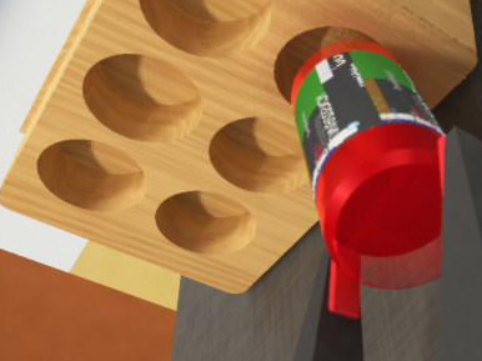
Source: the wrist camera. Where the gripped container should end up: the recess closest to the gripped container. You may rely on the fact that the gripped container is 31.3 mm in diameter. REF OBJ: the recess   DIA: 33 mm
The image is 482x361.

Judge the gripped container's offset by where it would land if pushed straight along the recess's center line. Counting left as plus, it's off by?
-4 mm
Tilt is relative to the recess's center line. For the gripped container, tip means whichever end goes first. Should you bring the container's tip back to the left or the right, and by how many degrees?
The right, 10°
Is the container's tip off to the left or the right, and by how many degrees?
The left, 10°
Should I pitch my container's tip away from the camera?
No.
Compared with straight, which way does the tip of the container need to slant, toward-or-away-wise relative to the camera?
Toward the camera
